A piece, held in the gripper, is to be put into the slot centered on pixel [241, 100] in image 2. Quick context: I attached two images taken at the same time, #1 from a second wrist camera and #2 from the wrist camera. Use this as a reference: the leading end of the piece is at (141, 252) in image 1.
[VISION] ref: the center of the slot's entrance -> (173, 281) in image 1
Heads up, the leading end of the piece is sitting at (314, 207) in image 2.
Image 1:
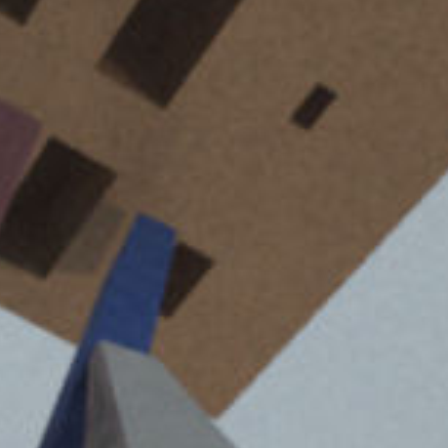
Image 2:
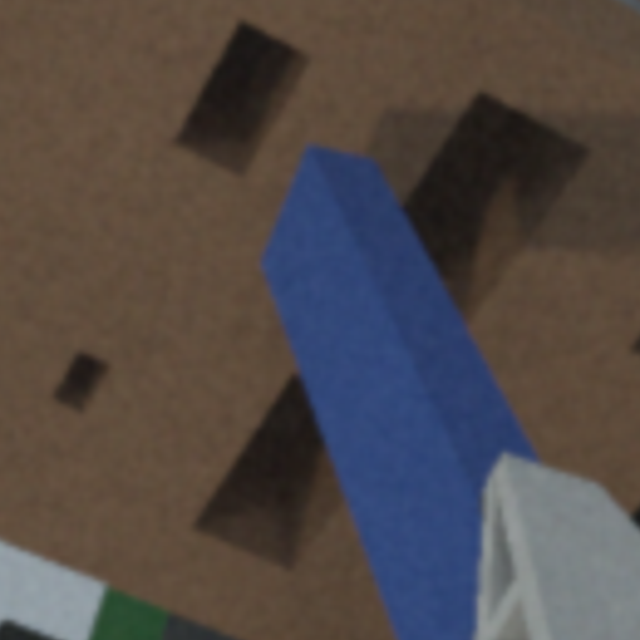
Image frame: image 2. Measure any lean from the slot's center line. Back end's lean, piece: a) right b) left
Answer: a
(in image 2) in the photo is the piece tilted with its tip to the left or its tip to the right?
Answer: left
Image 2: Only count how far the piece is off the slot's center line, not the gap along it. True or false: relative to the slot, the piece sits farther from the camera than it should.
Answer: True
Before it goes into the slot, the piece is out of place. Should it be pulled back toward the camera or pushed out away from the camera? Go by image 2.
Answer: Pulled back
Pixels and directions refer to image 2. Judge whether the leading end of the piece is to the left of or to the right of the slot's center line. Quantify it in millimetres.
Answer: 9.1 mm right
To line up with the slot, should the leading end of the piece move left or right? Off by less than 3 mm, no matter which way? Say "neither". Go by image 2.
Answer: Left
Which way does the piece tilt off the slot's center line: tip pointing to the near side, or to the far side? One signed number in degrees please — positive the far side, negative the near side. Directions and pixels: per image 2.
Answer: -5
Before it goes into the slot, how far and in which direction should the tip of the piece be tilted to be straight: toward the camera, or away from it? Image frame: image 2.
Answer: 5° away from the camera
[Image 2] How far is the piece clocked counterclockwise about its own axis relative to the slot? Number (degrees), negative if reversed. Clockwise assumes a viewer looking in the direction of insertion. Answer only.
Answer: 9
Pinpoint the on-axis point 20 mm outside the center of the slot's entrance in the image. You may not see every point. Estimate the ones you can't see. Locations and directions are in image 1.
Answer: (186, 330)
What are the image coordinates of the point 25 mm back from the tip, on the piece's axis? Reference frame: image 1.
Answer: (124, 303)
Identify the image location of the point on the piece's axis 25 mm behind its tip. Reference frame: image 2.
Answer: (367, 325)
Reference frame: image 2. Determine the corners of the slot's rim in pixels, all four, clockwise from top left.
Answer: (240, 19), (313, 57), (243, 177), (172, 142)
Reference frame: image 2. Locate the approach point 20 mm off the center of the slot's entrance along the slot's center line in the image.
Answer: (236, 168)
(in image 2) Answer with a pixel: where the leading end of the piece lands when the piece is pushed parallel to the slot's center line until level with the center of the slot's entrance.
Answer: (314, 181)
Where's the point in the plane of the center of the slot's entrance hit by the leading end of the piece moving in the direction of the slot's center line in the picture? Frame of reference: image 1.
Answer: (137, 236)
